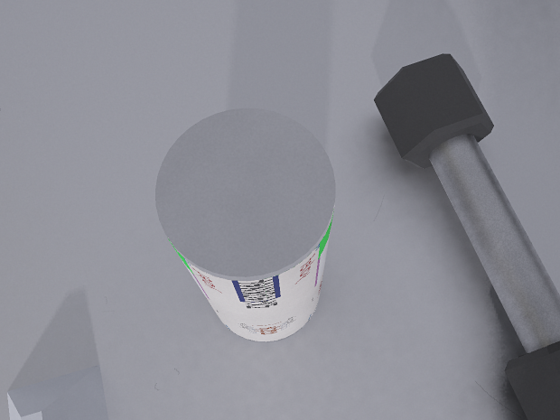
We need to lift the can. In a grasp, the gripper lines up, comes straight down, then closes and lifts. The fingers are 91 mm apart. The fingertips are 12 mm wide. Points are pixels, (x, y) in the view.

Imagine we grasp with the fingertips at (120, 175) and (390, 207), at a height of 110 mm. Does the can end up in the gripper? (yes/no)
yes
